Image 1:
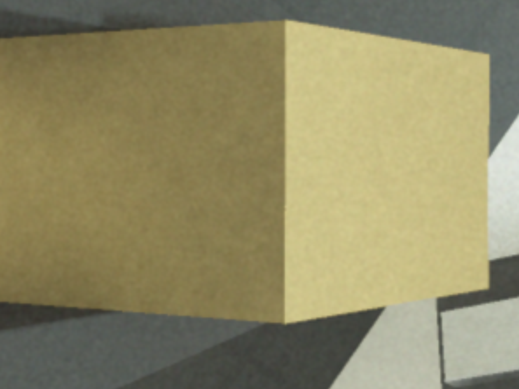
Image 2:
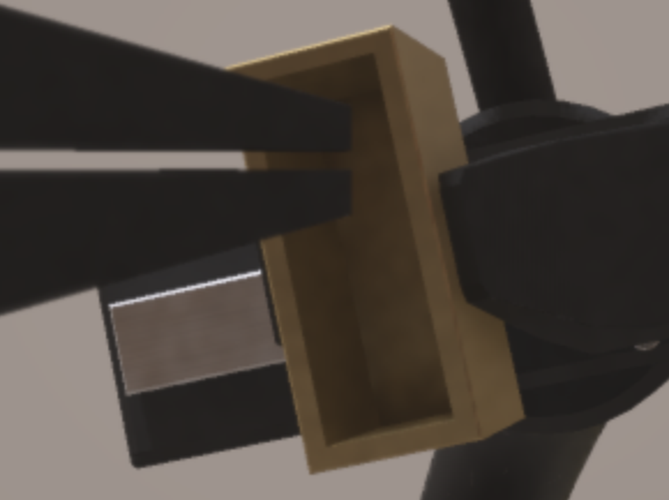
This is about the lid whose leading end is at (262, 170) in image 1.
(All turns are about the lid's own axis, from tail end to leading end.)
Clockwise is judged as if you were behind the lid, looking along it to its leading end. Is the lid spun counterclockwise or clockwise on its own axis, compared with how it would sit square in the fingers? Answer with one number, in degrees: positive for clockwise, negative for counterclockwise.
0

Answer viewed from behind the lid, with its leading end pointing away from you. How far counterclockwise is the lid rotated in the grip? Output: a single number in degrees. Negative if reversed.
0

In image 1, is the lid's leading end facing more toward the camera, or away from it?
Away
